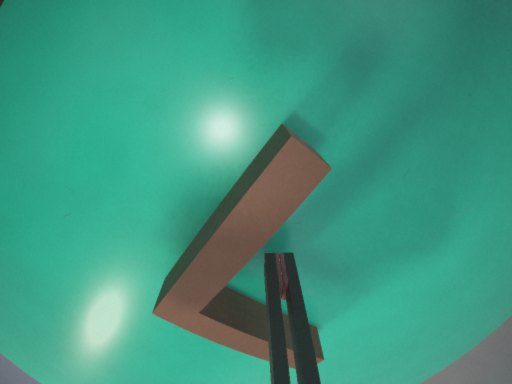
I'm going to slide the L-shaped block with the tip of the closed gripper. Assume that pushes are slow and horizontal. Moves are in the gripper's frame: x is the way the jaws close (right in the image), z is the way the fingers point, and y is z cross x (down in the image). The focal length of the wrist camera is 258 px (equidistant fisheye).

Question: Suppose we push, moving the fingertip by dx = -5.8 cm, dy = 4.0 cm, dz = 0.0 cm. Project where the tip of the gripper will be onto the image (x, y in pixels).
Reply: (177, 309)

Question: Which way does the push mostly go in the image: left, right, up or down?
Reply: left

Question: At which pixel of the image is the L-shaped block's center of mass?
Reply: (242, 289)

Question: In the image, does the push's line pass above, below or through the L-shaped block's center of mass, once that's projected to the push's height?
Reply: Through it

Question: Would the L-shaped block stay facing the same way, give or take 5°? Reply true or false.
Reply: true

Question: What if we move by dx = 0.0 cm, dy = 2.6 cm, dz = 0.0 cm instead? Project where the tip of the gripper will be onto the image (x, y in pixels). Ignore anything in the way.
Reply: (275, 297)
